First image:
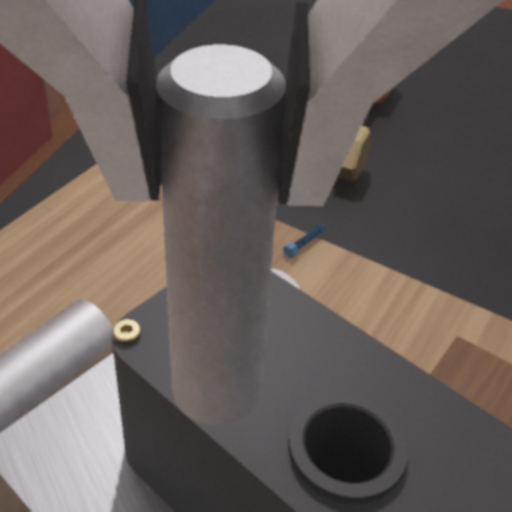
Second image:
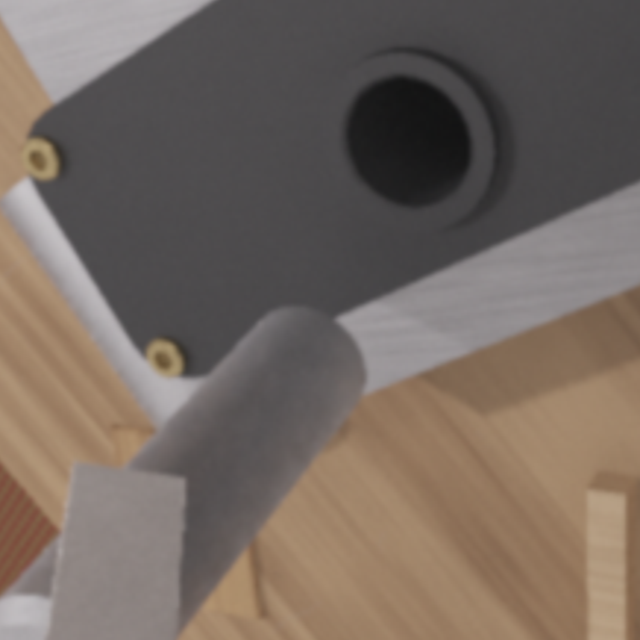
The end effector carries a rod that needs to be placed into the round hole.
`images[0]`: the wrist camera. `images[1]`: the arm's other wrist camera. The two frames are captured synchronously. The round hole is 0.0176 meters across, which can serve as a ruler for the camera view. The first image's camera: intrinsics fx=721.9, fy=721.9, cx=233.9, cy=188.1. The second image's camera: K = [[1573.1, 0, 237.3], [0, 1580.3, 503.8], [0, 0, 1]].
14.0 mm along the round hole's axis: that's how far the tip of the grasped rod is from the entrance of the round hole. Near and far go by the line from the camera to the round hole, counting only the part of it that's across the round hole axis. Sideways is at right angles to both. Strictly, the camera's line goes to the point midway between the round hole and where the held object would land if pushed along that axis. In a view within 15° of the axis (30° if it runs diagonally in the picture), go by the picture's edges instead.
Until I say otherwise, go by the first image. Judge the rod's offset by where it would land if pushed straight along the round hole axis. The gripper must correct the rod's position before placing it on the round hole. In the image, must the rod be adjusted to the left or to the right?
To the right
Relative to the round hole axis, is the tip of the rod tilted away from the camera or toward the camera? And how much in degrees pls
away, 2°
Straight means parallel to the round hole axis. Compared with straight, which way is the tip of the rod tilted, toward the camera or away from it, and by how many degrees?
Away from the camera, 2°
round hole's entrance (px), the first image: (348, 441)
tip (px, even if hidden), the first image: (216, 391)
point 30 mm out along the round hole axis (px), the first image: (368, 342)
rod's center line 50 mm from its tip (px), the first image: (219, 191)
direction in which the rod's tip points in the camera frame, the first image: [-0.02, 0.77, 0.64]
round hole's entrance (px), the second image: (406, 145)
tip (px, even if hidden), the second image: (312, 358)
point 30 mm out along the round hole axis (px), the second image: (308, 233)
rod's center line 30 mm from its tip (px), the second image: (216, 471)
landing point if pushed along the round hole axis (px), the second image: (355, 314)
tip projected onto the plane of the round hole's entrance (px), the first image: (216, 434)
